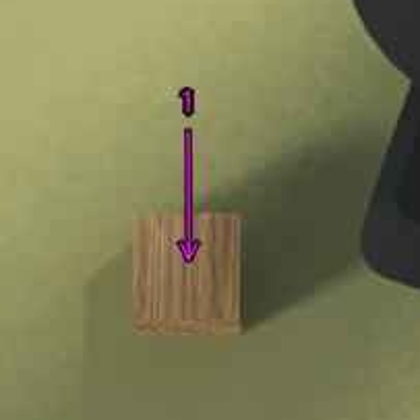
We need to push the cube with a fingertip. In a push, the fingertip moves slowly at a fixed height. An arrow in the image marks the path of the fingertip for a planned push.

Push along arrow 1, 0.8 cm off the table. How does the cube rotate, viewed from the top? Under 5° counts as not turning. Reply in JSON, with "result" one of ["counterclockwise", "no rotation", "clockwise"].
{"result": "no rotation"}
